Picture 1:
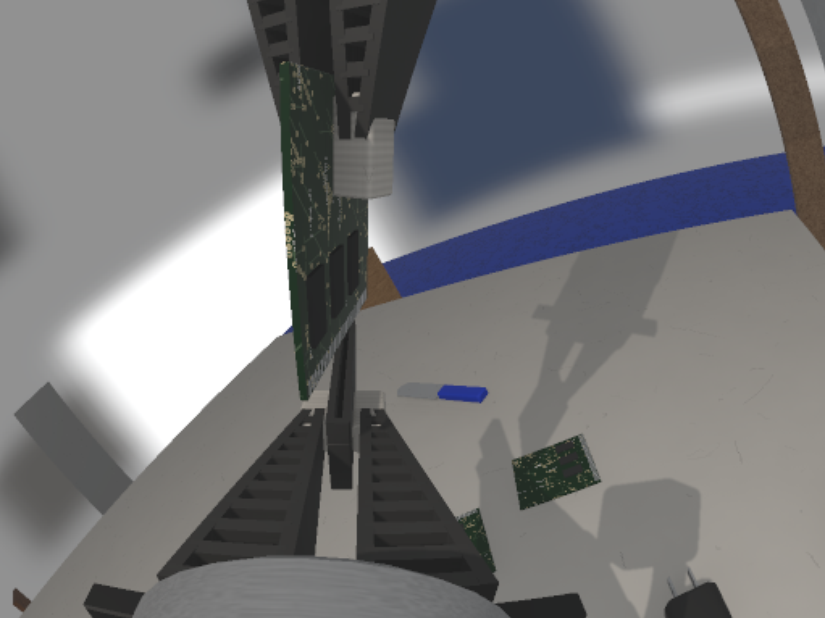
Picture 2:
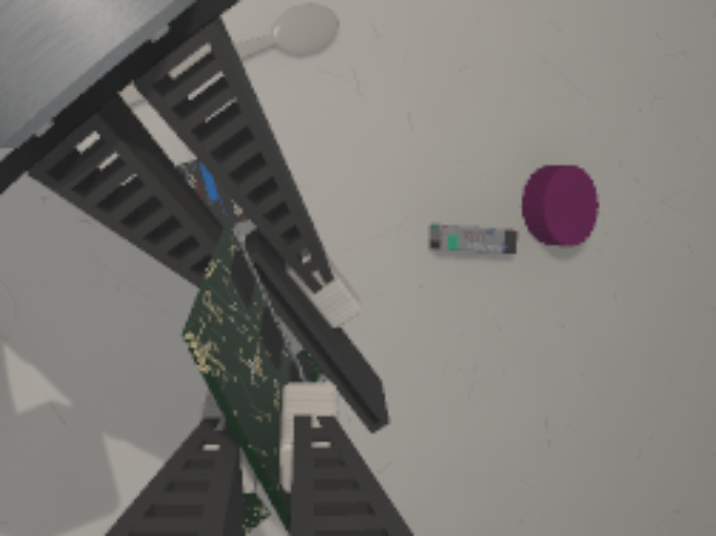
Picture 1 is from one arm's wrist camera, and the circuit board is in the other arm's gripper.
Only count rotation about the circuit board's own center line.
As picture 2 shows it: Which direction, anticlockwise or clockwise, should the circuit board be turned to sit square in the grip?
Clockwise
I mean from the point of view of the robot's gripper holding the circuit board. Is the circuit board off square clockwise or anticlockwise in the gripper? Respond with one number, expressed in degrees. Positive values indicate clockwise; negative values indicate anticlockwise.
-22
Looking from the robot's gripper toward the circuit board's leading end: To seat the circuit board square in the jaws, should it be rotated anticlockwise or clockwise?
Clockwise
